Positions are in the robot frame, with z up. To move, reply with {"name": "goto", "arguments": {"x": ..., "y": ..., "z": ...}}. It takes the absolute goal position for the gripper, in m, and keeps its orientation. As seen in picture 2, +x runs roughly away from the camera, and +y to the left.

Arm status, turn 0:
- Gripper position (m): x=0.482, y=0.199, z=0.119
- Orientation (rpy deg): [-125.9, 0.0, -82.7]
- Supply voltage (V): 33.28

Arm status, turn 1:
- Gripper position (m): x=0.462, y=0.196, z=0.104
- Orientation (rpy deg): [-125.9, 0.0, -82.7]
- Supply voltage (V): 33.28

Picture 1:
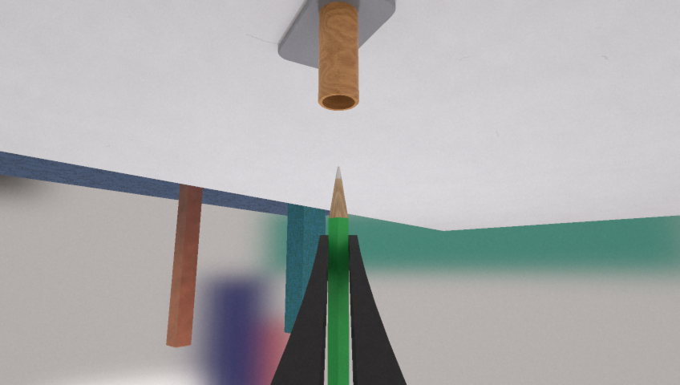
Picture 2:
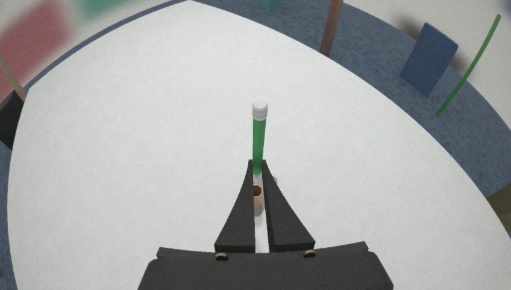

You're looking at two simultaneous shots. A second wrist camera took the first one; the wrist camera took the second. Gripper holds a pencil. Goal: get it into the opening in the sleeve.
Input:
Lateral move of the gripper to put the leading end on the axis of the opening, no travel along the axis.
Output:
{"name": "goto", "arguments": {"x": 0.462, "y": 0.196, "z": 0.104}}
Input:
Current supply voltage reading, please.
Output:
33.28 V
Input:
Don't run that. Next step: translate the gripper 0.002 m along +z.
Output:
{"name": "goto", "arguments": {"x": 0.462, "y": 0.196, "z": 0.106}}
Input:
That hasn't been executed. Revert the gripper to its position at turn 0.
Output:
{"name": "goto", "arguments": {"x": 0.482, "y": 0.199, "z": 0.119}}
